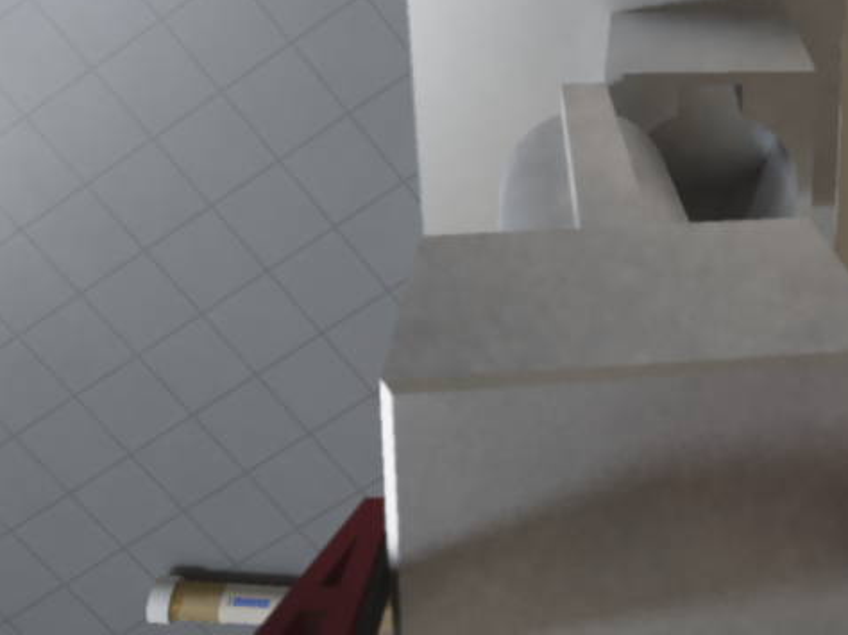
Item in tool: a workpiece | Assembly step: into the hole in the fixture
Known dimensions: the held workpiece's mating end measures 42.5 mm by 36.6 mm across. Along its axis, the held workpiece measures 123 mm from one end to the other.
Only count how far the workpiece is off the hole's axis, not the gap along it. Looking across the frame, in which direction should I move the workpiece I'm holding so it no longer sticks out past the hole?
To the right.
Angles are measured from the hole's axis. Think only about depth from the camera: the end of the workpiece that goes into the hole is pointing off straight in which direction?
Away from the camera
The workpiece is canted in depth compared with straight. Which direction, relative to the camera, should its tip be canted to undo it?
Toward the camera
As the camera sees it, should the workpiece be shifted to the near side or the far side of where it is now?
the far side
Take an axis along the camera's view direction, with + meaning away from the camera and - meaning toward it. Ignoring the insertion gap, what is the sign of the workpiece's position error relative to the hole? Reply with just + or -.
-
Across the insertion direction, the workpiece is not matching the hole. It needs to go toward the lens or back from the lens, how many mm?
Back from the lens, 8.8 mm.
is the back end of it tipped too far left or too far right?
right
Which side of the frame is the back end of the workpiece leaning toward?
Right
